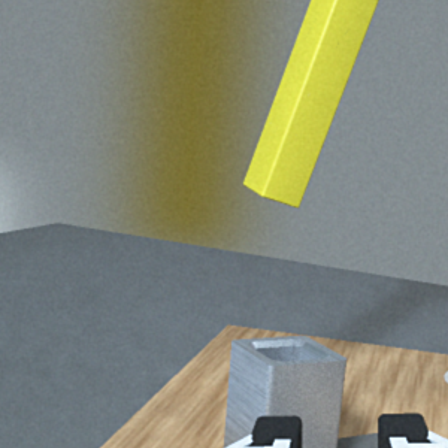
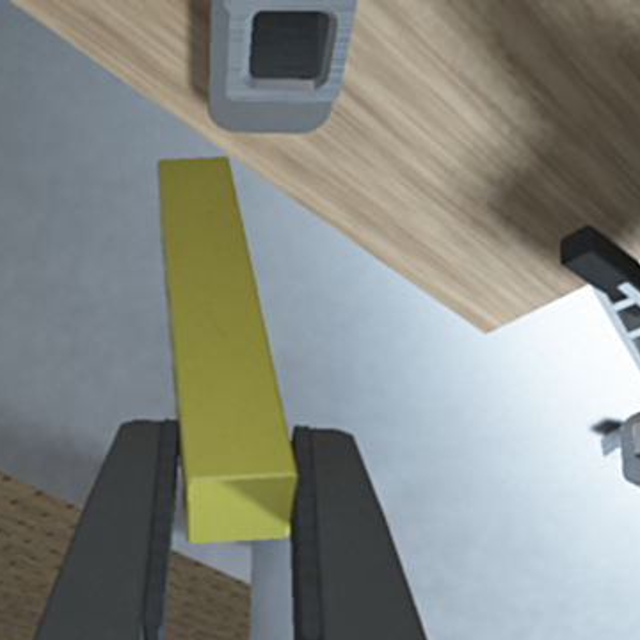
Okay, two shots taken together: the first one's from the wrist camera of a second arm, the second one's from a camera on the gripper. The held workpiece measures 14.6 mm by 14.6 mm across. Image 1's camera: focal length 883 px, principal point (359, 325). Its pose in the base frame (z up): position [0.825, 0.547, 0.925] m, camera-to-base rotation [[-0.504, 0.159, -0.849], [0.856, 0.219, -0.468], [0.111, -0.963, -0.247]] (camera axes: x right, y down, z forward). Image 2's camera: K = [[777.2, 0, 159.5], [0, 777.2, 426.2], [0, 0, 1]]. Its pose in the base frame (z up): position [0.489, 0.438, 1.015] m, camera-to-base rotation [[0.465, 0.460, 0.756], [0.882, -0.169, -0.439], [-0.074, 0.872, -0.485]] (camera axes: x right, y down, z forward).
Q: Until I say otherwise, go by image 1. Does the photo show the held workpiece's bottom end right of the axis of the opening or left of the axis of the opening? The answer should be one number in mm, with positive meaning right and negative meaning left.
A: -10.2
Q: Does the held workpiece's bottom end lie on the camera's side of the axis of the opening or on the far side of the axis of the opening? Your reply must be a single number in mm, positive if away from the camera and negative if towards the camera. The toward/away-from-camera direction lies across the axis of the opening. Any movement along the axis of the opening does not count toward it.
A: 17.1
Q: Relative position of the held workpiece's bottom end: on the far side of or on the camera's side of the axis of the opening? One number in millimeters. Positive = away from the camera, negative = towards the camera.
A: 17.1
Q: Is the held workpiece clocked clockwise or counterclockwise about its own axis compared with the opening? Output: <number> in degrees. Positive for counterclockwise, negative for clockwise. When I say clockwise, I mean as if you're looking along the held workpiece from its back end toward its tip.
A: 0
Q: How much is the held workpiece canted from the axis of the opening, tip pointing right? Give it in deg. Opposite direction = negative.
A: -16
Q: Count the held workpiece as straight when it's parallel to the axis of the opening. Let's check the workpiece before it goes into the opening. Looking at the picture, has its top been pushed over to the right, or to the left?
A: Right
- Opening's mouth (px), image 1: (288, 349)
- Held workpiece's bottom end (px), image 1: (270, 196)
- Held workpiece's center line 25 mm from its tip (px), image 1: (298, 122)
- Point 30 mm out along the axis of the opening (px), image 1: (297, 256)
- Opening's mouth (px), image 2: (287, 51)
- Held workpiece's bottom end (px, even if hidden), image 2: (193, 189)
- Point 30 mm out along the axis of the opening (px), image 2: (288, 139)
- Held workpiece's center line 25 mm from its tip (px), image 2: (203, 259)
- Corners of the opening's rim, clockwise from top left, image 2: (252, 14), (331, 16), (320, 84), (247, 83)
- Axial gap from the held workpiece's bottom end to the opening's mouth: 45.5 mm
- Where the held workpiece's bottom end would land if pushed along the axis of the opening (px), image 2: (203, 51)
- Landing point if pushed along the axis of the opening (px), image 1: (258, 332)
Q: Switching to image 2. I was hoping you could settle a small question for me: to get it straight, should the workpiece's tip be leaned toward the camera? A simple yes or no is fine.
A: Yes
